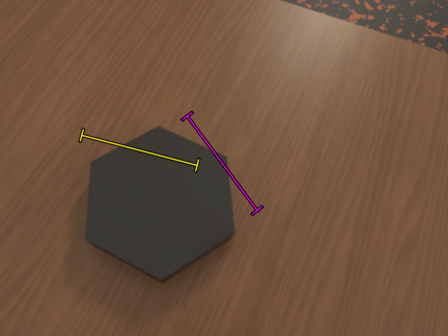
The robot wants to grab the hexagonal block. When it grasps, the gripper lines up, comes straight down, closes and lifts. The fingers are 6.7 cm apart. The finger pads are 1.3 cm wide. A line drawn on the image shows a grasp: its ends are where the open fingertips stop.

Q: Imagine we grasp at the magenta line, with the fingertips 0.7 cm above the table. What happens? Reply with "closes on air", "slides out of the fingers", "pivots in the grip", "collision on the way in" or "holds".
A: slides out of the fingers
